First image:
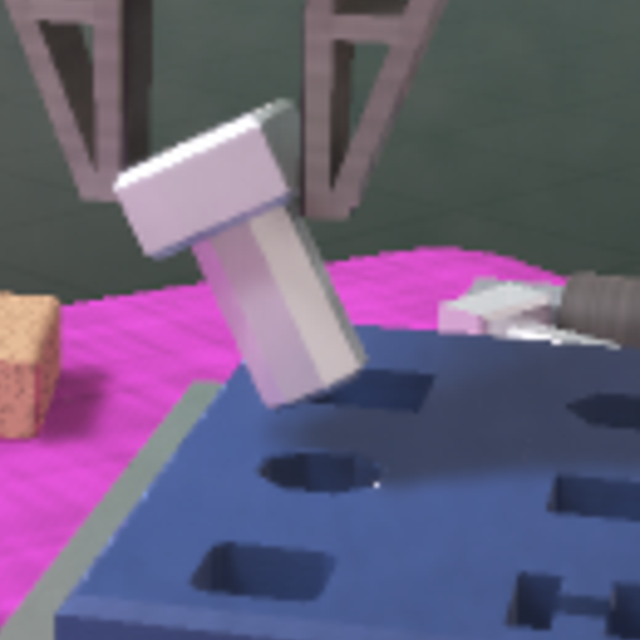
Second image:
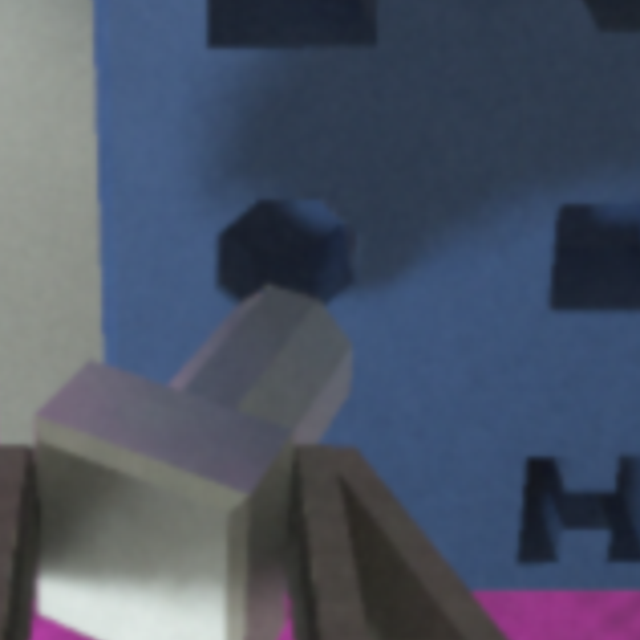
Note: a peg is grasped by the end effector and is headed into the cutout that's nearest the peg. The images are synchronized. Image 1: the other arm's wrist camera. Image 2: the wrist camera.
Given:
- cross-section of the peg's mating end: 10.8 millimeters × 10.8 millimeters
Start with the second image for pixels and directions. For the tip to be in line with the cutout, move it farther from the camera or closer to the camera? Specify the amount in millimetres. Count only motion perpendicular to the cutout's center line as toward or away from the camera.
closer, 1.7 mm

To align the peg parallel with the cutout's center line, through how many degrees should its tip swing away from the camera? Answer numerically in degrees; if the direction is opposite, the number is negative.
-8

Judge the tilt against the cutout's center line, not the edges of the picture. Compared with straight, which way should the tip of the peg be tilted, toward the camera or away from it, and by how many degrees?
Toward the camera, 8°

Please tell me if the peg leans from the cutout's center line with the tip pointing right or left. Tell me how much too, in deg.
right, 27°

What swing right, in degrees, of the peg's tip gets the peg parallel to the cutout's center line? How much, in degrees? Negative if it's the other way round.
-27

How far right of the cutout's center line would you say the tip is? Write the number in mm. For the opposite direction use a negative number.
-0.3

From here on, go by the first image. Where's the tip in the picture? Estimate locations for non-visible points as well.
[320, 389]

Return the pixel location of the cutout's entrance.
[320, 469]

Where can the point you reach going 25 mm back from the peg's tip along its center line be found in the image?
[218, 171]

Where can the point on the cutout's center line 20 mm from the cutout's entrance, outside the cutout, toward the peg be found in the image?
[327, 287]

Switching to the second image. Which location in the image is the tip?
[295, 344]

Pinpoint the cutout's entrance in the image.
[287, 261]

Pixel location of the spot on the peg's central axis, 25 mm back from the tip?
[156, 529]

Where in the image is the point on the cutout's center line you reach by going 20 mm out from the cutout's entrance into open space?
[308, 414]

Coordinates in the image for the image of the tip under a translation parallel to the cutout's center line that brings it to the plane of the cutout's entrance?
[286, 277]

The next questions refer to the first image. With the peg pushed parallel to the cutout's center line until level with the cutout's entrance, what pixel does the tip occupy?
[317, 475]

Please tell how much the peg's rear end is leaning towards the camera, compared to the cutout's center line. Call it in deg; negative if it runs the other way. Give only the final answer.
-10
